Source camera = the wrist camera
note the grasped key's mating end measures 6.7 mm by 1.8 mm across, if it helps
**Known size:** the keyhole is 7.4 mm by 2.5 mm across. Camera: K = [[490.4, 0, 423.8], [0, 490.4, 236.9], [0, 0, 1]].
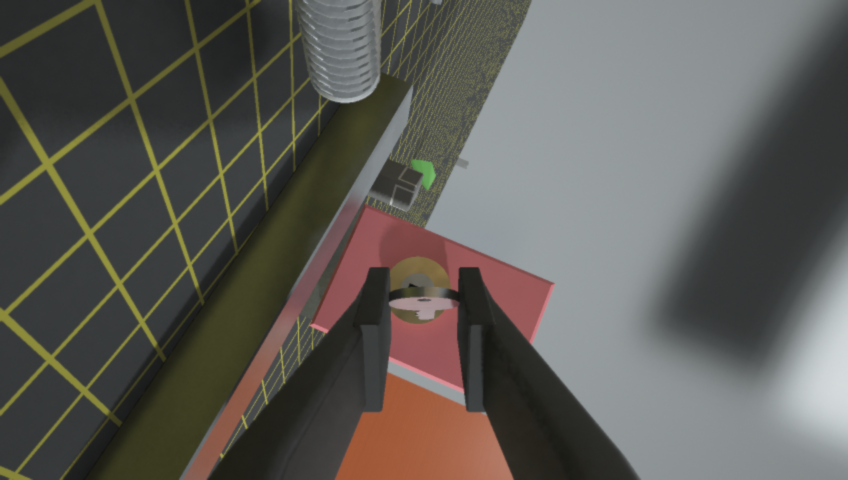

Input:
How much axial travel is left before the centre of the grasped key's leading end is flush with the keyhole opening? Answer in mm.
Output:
Hard to tell when looking along the axis: probably 6 to 25 mm. A side view would settle it.
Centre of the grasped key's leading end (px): (423, 317)
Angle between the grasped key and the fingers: 36.3°
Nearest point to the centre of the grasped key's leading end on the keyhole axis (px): (417, 288)
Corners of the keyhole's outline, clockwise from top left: (409, 282), (428, 290), (425, 297), (407, 289)
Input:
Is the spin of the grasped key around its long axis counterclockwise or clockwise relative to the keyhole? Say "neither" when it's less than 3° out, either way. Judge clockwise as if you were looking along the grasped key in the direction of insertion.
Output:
Counterclockwise
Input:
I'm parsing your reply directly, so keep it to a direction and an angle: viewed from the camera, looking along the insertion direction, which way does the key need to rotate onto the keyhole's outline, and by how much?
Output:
clockwise 23.0°
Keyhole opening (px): (417, 290)
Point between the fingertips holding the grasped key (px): (424, 303)
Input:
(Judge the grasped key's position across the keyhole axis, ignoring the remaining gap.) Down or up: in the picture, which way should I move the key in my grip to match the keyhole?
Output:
up
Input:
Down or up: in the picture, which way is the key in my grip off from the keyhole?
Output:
down
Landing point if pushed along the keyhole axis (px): (423, 316)
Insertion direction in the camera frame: [0.00, 0.15, 0.99]
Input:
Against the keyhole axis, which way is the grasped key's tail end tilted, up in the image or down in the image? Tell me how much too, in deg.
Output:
Up, 10.0°
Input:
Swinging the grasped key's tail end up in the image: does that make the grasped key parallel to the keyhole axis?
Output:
No
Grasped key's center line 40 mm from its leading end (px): (424, 292)
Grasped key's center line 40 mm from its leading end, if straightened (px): (423, 318)
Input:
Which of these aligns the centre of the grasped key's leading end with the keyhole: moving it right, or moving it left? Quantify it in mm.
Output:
Left, 2 mm
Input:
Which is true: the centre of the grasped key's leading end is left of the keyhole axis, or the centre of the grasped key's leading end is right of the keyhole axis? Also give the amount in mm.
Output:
Right, 2 mm
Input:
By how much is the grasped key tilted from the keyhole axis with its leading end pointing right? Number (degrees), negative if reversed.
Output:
-0.3
